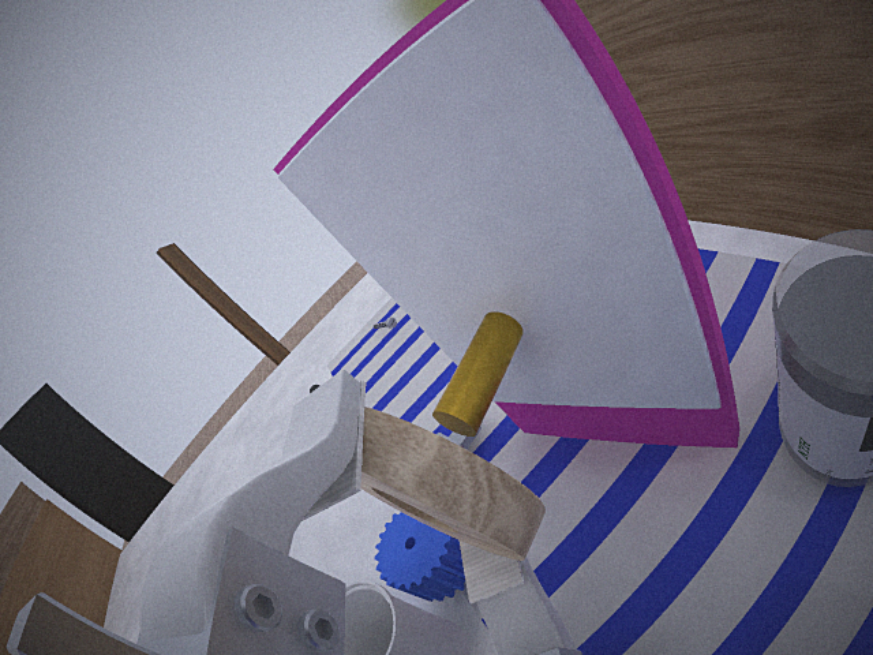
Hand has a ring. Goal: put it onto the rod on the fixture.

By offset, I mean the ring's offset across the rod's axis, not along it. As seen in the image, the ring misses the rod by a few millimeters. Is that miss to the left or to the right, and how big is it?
To the right, 1.4 mm
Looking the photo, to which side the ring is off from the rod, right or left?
Right
